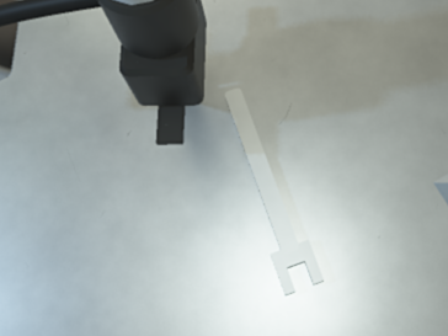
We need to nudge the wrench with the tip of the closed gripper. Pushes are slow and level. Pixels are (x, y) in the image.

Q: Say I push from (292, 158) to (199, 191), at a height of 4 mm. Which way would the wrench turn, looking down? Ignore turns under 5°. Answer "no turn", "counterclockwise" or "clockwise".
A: counterclockwise
